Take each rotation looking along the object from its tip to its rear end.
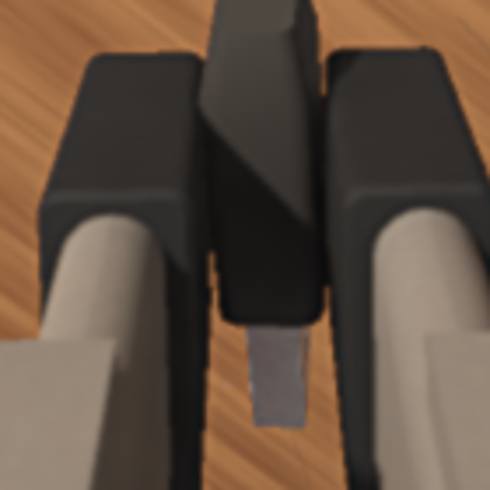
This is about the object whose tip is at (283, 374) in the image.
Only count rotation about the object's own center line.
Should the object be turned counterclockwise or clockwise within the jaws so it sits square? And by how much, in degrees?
clockwise, 5 deg

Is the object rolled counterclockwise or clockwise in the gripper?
counterclockwise
